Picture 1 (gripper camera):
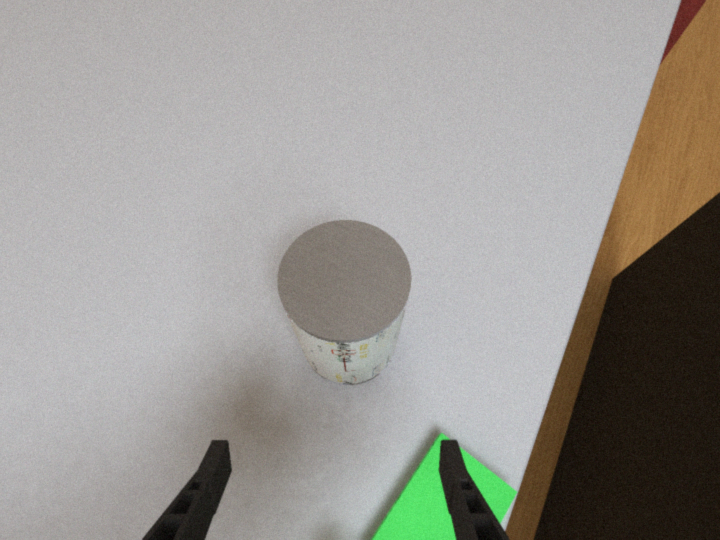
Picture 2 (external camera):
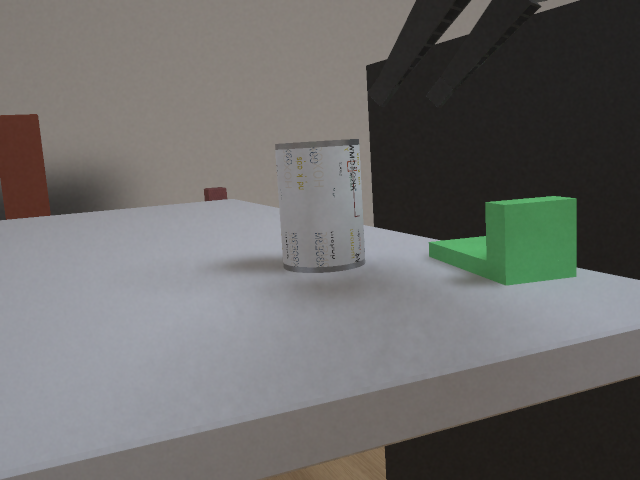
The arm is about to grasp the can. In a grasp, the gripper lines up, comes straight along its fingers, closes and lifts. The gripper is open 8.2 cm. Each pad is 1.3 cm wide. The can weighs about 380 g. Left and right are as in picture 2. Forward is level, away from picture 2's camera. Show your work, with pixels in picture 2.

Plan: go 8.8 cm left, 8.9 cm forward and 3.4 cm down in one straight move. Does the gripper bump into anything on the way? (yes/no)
Path of the gripper's tip: (406, 101) to (300, 150)
Height above the table: 13.6 cm to 10.3 cm
After 8.3 cm, a finger hits the can at (309, 141).
Answer: yes
